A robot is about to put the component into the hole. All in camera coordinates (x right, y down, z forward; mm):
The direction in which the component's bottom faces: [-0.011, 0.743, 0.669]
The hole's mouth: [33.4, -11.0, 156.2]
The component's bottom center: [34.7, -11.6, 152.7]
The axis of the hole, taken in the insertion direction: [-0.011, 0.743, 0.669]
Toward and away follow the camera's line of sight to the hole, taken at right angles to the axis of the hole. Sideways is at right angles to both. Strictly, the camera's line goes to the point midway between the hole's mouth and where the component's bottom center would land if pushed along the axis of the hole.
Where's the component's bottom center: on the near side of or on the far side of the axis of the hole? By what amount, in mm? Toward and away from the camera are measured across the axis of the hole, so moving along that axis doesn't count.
Near side, 2 mm
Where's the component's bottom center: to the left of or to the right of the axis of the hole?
Right
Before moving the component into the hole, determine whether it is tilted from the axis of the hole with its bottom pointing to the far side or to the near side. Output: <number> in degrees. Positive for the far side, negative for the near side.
0
